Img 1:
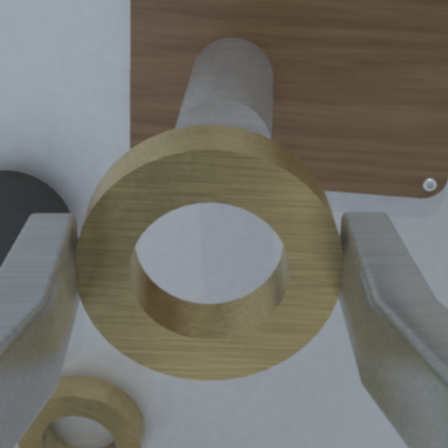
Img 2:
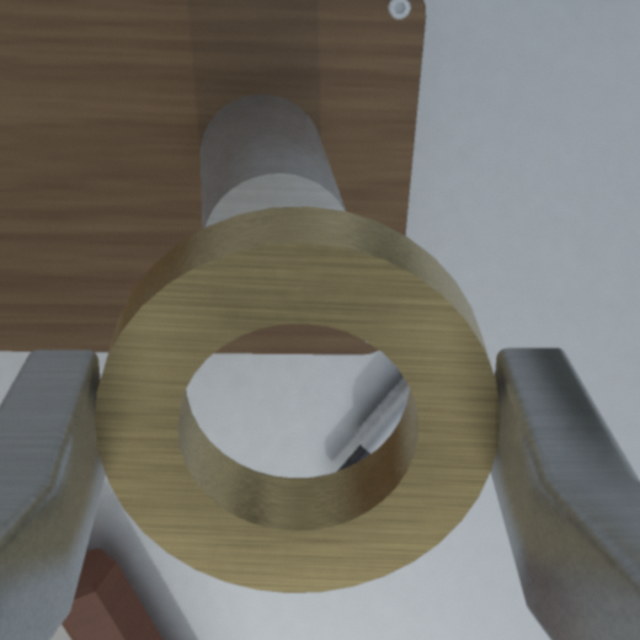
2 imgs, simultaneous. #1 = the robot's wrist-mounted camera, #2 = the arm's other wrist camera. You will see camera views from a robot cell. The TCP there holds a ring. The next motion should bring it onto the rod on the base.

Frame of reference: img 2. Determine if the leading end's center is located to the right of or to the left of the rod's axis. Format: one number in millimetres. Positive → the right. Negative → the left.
-0.7
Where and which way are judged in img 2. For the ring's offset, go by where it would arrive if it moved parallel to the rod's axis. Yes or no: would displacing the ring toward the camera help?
Yes
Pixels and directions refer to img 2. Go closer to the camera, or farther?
Closer.
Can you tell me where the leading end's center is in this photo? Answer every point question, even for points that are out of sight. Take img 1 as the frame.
[209, 241]
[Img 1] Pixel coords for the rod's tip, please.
[221, 147]
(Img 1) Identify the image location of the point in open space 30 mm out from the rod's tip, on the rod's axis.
[212, 205]
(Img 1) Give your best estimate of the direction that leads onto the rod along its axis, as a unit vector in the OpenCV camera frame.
[0.06, -0.48, 0.88]
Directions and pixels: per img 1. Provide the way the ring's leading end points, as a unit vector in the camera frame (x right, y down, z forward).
[-0.02, -0.46, 0.89]
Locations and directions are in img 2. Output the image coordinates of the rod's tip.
[278, 246]
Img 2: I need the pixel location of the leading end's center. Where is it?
[298, 383]
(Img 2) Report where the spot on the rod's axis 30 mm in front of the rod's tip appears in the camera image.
[292, 323]
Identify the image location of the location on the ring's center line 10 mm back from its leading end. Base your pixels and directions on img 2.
[298, 424]
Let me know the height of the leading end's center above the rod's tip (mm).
46.2
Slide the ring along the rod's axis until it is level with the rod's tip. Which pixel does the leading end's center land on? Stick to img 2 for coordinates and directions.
[274, 251]
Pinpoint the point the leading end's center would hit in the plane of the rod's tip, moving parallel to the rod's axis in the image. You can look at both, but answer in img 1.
[224, 143]
